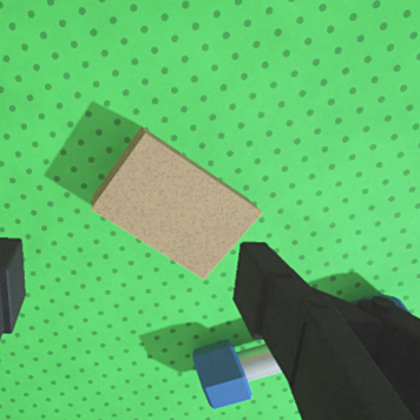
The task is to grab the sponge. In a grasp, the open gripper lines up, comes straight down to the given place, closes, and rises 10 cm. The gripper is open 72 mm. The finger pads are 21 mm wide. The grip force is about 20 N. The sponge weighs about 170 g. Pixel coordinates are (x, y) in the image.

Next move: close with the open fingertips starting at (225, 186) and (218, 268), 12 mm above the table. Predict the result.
A finger hits the sponge on the way in.
